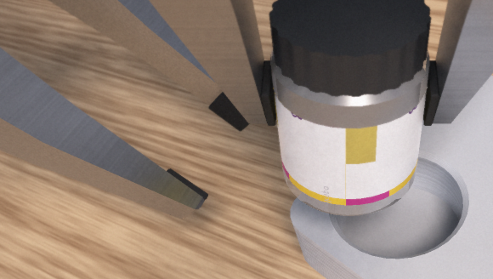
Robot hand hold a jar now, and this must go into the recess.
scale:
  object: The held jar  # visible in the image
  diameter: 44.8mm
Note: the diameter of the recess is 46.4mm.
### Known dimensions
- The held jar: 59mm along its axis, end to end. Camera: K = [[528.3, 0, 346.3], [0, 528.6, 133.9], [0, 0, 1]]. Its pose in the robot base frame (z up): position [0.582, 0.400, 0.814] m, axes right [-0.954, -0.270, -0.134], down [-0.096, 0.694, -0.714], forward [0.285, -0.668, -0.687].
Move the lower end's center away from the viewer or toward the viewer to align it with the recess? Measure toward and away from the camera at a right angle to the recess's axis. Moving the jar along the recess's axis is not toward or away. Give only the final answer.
Toward
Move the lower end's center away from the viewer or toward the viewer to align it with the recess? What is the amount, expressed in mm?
1.9 mm toward
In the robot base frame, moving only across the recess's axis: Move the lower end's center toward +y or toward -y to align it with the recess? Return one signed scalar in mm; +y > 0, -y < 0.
-3.4
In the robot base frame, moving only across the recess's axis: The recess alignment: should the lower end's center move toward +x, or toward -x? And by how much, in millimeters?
14.6 mm -x
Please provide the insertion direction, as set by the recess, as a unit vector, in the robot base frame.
[0.00, 0.00, -1.00]
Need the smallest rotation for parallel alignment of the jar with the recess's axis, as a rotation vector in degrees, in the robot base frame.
[-3, 7, 0]
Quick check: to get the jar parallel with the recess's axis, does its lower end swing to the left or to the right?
Right
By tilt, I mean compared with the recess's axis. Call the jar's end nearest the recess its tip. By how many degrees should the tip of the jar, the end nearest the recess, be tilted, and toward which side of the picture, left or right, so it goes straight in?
7.8° to the right
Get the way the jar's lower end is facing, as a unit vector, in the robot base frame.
[0.12, 0.06, -0.99]
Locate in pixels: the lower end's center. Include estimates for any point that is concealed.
x=349, y=167
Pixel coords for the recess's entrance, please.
x=397, y=198
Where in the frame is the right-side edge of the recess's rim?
x=461, y=188
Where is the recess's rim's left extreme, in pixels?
x=333, y=207
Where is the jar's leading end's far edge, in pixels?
x=345, y=127
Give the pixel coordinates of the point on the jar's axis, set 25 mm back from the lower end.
x=349, y=111
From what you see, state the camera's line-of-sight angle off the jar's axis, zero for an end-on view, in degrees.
43.9
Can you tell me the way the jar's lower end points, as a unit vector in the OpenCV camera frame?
[0.00, 0.74, 0.68]
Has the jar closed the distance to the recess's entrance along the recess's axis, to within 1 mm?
No
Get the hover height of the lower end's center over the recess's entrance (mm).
17.4
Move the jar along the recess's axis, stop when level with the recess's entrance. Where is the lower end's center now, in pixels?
x=355, y=200
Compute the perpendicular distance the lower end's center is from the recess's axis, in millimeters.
15.0
